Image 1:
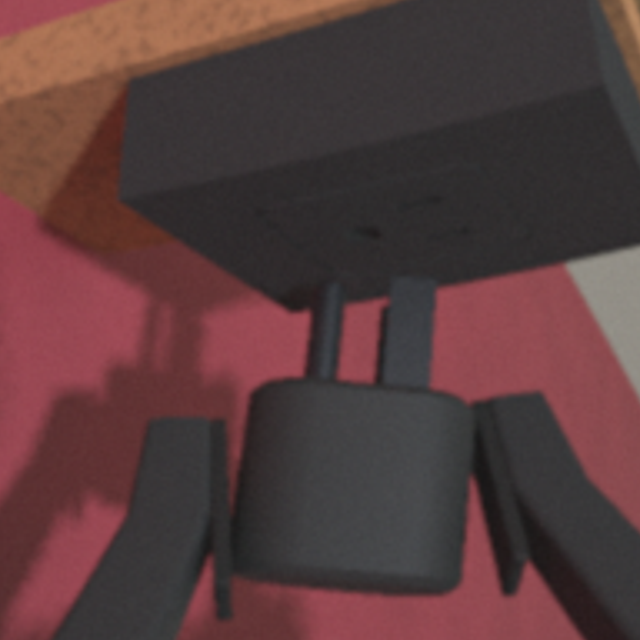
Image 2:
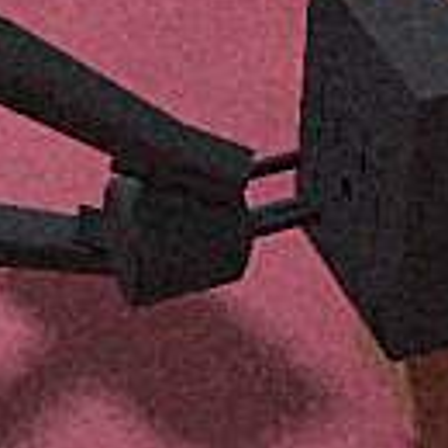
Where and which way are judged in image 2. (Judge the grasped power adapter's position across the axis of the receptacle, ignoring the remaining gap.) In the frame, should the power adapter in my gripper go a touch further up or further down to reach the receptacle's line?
up

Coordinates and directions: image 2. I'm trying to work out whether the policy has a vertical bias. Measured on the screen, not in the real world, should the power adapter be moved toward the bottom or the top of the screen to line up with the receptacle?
Top

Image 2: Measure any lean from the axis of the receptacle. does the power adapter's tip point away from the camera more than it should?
no

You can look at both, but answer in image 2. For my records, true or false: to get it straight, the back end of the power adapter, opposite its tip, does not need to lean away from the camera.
True

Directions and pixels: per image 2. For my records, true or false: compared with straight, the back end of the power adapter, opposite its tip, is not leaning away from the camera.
False

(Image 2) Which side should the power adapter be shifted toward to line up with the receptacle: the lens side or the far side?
the lens side

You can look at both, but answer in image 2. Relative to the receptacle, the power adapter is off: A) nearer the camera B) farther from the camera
B

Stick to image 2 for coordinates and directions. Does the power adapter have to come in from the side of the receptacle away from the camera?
Yes

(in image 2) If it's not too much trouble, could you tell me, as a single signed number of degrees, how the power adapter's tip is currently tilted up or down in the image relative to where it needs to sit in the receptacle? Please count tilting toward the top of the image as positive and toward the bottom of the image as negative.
+2°
